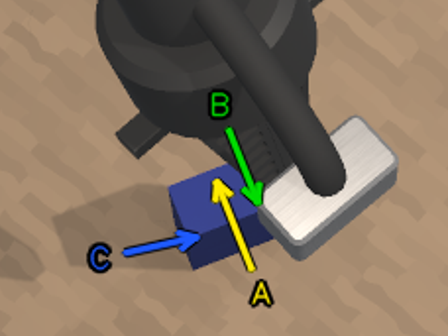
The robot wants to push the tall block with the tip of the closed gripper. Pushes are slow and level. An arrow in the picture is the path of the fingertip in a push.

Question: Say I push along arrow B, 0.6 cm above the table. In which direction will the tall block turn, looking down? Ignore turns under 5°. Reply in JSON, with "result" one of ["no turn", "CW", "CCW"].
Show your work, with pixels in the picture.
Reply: The push goes from (228, 130) to (257, 202).
In the picture, it goes mostly down.
The center of mass is at (224, 214). Projected to the push's height, it's at (225, 229).
The push's line passes right of the center of mass.
Pushing down, right of the center of mass, turns it clockwise.
Answer: {"result": "CW"}
